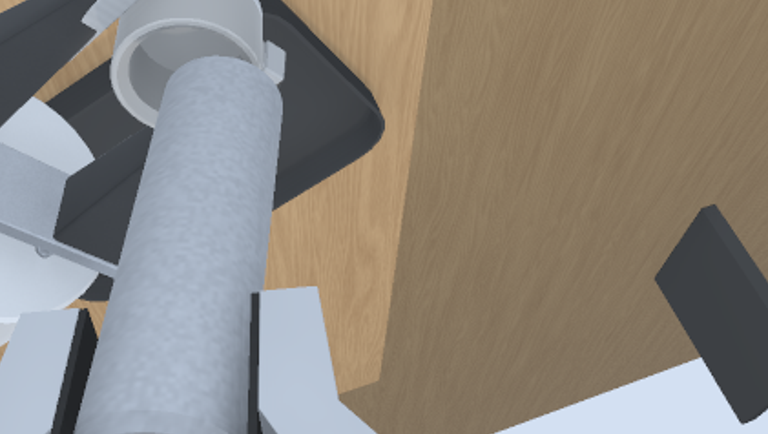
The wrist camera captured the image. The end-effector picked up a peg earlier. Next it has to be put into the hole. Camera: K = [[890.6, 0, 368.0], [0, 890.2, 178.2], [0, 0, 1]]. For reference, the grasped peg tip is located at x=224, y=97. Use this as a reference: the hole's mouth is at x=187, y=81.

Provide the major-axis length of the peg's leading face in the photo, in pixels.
98 px
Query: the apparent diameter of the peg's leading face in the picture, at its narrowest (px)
75 px
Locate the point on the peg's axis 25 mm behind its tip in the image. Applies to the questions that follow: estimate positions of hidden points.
x=208, y=184
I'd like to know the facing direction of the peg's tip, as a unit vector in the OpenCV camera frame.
[0.00, -0.69, 0.72]
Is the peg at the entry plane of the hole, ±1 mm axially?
no
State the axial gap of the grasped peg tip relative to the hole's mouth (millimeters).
5.0 mm
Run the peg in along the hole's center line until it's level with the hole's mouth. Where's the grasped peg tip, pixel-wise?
x=225, y=82
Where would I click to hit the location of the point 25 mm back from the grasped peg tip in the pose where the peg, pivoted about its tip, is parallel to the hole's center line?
x=221, y=186
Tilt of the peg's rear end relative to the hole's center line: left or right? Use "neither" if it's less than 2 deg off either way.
left
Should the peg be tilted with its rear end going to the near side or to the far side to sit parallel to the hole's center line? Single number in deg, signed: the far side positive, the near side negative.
1
